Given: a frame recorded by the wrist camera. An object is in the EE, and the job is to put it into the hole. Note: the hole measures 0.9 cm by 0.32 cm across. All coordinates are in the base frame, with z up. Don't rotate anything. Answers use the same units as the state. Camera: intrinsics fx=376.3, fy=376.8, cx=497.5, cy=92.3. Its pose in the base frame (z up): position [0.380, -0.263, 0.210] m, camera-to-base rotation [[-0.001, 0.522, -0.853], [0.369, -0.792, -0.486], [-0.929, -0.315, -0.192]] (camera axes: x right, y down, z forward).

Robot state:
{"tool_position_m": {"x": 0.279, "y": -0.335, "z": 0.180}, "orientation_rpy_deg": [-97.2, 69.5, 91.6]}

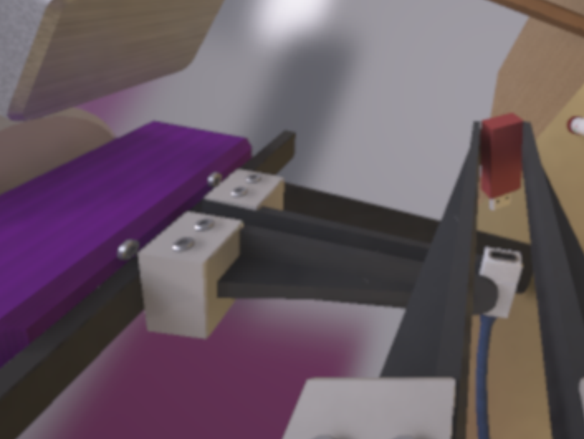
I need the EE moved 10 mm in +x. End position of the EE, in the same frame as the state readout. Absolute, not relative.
{"x": 0.289, "y": -0.335, "z": 0.180}
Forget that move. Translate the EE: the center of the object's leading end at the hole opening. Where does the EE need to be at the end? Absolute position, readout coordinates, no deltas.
{"x": 0.292, "y": -0.344, "z": 0.175}
